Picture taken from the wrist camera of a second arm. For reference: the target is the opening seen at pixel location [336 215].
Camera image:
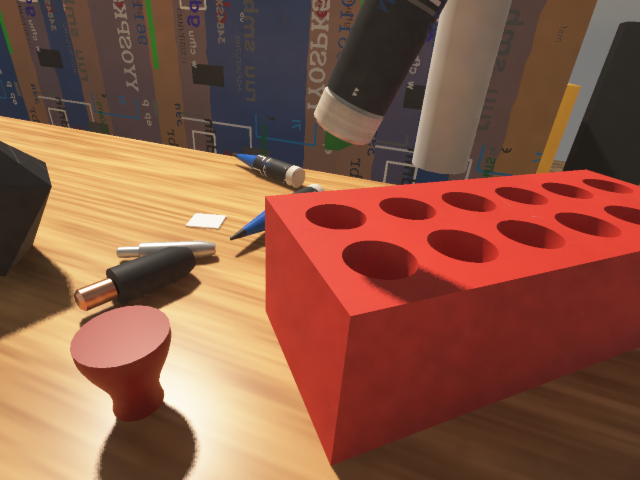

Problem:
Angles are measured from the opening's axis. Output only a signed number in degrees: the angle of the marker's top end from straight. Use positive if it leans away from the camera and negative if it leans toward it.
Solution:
-5
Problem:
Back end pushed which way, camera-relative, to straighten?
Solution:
Away from the camera.
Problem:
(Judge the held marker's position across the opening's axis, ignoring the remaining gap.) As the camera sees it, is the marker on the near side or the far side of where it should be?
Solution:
the near side
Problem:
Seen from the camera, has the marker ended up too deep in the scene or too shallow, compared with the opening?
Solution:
Too shallow
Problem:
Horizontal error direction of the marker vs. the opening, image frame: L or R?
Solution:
L
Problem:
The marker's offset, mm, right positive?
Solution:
-1 mm
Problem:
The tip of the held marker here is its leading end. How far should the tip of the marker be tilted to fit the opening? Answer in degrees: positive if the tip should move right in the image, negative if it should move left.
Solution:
+21°
